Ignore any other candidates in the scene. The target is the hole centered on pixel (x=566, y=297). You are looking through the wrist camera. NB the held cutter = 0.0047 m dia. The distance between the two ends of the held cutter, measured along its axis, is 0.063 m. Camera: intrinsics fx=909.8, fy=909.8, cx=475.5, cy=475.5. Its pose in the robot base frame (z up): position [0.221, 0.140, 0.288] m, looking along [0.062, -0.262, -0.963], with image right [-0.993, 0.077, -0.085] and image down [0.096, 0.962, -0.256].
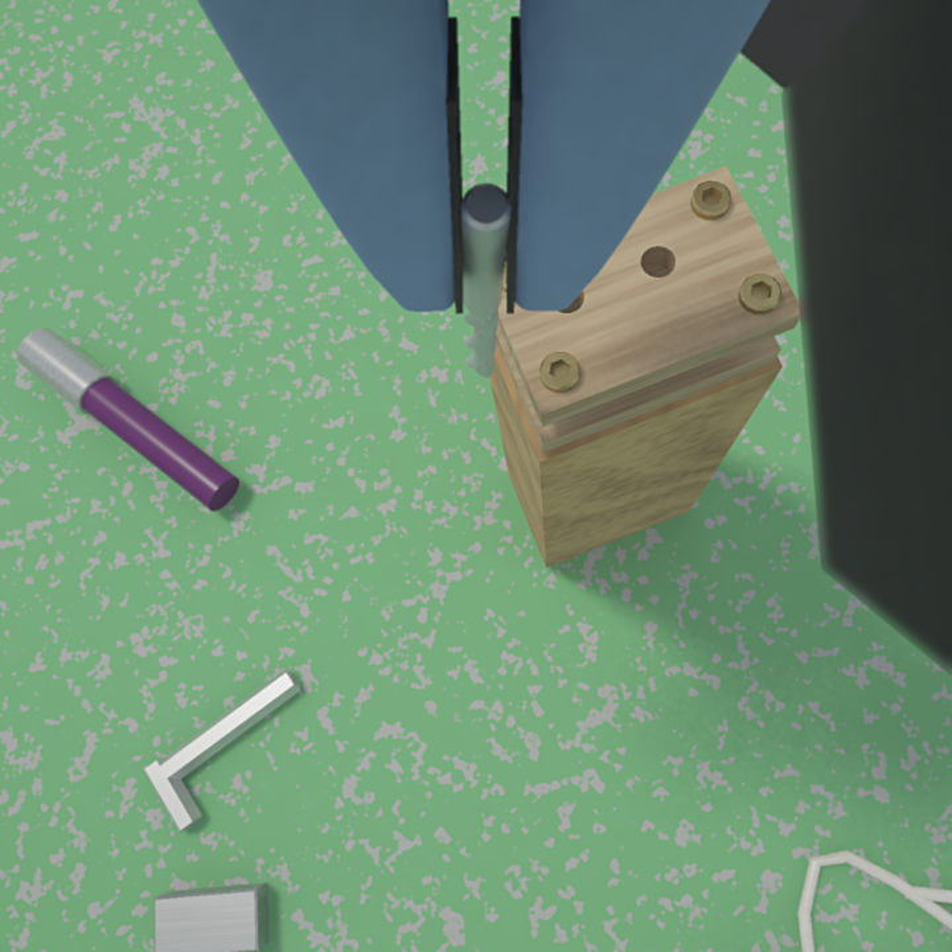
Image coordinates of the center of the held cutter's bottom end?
(479, 366)
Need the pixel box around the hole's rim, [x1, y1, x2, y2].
[549, 281, 584, 313]
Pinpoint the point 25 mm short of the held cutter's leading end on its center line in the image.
(481, 322)
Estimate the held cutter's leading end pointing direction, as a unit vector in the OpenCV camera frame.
[-0.01, 0.12, 0.99]
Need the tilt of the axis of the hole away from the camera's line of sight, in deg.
26
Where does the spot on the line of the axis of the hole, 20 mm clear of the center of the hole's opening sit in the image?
(568, 237)
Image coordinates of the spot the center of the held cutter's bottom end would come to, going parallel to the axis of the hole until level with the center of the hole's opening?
(482, 376)
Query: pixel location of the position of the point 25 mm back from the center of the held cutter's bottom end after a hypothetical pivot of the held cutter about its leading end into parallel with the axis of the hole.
(464, 297)
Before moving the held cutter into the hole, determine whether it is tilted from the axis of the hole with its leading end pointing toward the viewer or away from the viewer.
Away
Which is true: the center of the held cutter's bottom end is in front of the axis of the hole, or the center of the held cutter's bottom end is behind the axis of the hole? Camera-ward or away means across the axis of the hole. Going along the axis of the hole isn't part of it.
In front
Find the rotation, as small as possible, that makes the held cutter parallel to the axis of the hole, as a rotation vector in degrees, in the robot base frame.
[8, 4, 0]
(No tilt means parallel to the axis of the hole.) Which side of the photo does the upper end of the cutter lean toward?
The right.
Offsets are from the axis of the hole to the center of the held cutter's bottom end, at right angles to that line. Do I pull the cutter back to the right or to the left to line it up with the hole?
right
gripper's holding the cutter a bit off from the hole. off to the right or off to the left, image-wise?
to the left
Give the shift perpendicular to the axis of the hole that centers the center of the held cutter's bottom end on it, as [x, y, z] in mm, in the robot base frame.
[-15.5, -12.7, 0.0]
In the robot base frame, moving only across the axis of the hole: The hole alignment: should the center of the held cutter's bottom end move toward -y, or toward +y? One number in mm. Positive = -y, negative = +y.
12.7
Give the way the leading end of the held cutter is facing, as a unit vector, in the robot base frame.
[0.08, -0.15, -0.99]
